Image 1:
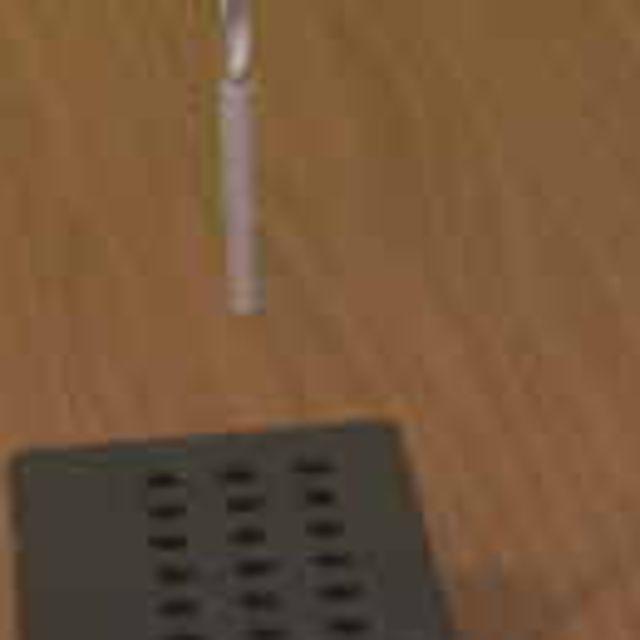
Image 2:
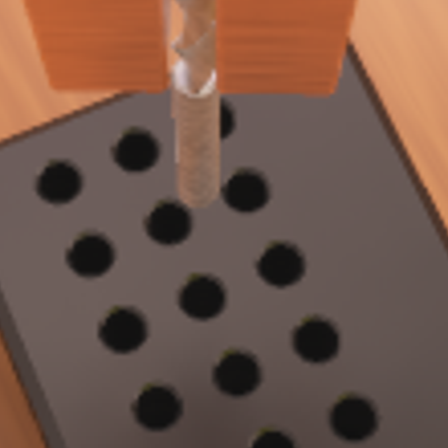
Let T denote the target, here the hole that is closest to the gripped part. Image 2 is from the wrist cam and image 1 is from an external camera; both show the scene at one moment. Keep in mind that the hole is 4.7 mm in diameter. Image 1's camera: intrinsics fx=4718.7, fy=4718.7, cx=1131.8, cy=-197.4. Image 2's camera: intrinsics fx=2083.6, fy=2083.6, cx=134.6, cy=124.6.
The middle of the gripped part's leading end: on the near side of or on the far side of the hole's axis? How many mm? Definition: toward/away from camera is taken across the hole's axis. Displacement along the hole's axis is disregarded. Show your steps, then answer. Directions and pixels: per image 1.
Image 1: lower end at [245, 308], hole at [256, 565]
Image 2: lower end at [198, 189], hole at [202, 296]
Let g be the gap along the axis, d the offset away from image 1's camera, and s the offset to the right in image 1
s ≈ 0.0 mm
In image 1 it looks 29.9 mm out along the axis: 0.91 g + 0.41 d = 29.9
In image 2 it looks 10.0 mm out along the axis: 0.3 g - 0.9 d - 0.31 s = 10.0
Solving: g = 32.9 mm, d = -0.1 mm
=> near side, 0.1 mm
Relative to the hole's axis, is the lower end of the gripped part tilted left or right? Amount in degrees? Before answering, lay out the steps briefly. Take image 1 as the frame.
Lower end at [245, 308]
30 mm back along its center line: [235, 67]
If it were straight, that would be at [236, 67]
The difference has a component of 0.6 px left
At about 8.76 px/mm, that's 0.6 / 8.76 = 0.1 mm
Its tail end leans asin(0.1 / 30) = 0° that way
=> 0°
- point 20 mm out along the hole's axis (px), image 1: [249, 410]
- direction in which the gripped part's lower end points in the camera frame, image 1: [-0.01, 0.96, 0.27]
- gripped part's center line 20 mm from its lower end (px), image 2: [196, 109]
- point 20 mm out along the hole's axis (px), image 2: [200, 236]
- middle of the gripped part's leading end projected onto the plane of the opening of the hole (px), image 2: [201, 294]
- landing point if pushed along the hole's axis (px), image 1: [256, 566]
